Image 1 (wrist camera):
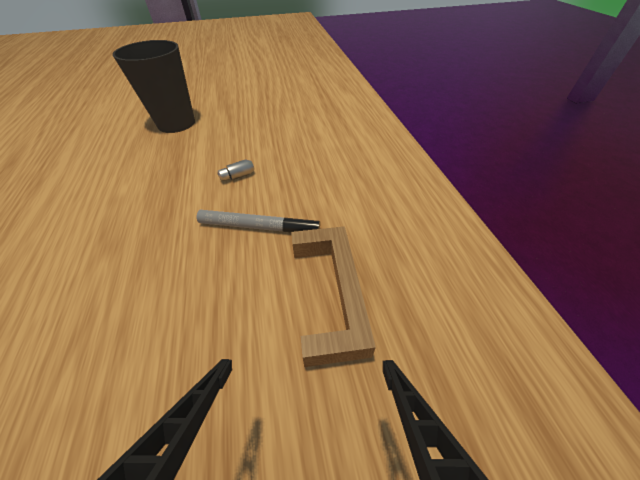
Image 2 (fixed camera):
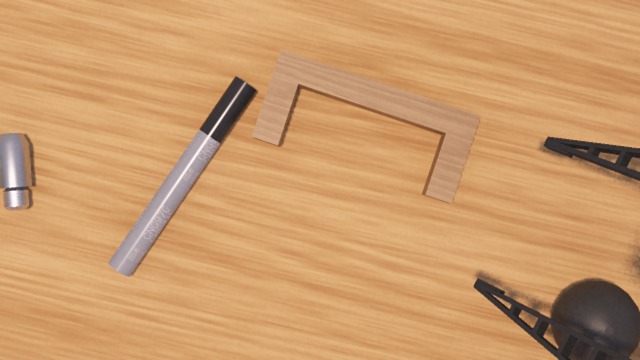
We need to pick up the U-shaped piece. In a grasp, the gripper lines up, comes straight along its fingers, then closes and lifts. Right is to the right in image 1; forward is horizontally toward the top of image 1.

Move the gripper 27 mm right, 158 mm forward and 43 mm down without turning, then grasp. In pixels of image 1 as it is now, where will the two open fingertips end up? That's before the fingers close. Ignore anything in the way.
[300, 214] and [381, 214]

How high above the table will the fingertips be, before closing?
41 mm

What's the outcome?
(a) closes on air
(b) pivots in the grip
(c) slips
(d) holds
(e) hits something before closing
a

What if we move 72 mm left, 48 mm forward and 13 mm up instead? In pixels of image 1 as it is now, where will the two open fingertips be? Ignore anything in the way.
[125, 277] and [255, 277]

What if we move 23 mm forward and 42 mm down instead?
[253, 348] and [368, 349]

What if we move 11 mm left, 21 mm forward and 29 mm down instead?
[232, 346] and [353, 346]

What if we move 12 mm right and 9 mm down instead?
[258, 369] and [401, 370]

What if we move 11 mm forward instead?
[236, 344] and [379, 345]

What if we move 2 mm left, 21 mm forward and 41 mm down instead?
[249, 351] and [365, 352]

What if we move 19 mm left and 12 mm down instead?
[203, 371] and [344, 372]

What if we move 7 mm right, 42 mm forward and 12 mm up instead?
[252, 284] and [386, 284]
